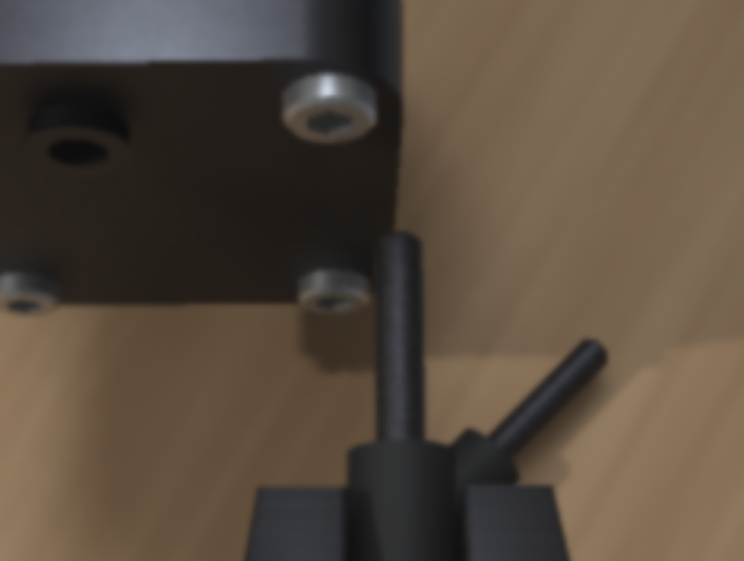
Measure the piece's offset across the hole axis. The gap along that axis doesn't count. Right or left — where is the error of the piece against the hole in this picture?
Right
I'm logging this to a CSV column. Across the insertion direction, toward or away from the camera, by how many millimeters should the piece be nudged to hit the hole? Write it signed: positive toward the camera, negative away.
8.5
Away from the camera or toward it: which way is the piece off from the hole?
away
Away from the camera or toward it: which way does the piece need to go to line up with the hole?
toward
